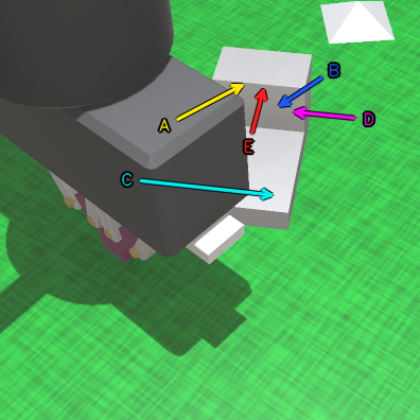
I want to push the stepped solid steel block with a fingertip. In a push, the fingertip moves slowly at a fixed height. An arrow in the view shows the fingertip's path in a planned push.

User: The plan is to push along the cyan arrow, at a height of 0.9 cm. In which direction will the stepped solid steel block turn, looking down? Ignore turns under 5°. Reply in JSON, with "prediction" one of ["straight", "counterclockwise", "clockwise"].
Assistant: {"prediction": "counterclockwise"}
